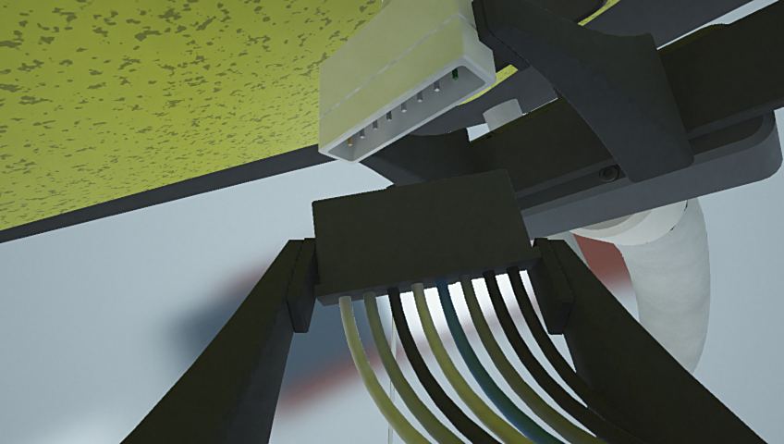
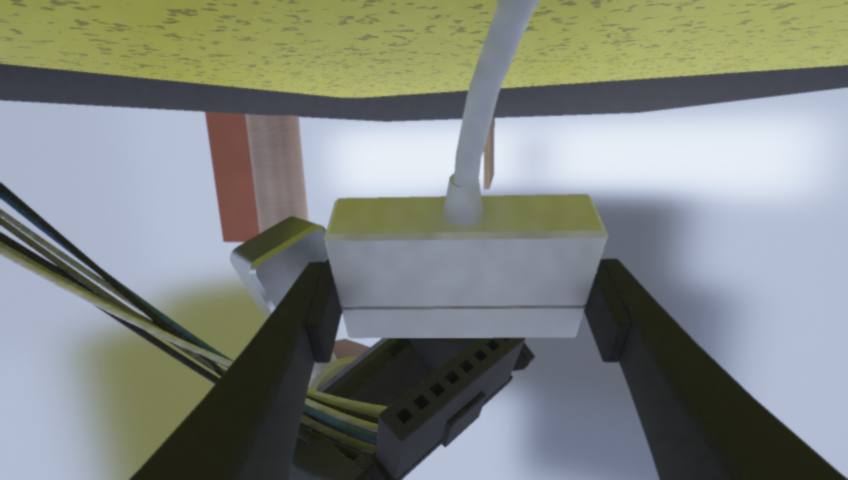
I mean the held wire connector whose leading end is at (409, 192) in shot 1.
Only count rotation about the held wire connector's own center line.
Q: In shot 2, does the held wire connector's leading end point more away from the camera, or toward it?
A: toward

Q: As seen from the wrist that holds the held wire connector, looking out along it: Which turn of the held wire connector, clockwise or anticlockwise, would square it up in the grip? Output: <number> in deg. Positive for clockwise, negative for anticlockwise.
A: 1

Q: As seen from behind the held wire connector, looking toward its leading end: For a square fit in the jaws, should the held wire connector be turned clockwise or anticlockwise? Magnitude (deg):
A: 1 deg clockwise
